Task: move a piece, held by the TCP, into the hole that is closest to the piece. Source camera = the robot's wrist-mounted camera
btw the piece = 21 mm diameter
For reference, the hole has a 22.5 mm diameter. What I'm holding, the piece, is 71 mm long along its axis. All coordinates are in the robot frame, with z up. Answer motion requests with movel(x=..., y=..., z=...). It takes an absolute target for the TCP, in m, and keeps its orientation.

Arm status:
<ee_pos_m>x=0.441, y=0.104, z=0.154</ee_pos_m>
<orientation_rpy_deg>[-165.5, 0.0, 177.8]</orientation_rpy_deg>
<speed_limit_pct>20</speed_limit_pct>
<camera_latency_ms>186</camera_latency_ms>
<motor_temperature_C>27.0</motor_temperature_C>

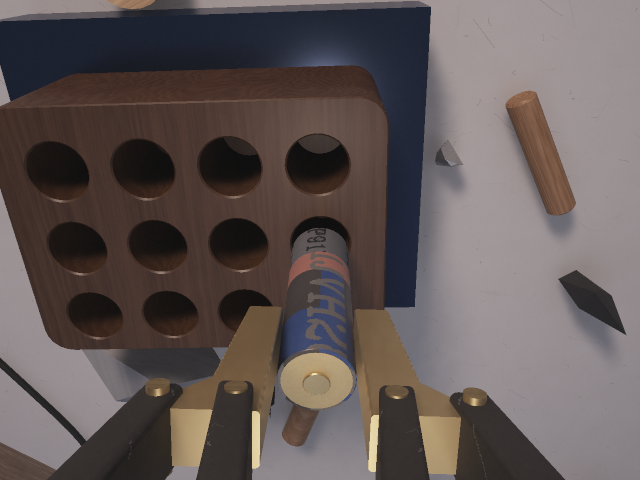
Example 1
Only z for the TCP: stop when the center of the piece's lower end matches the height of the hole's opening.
movel(x=0.441, y=0.104, z=0.147)

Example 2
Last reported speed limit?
20%
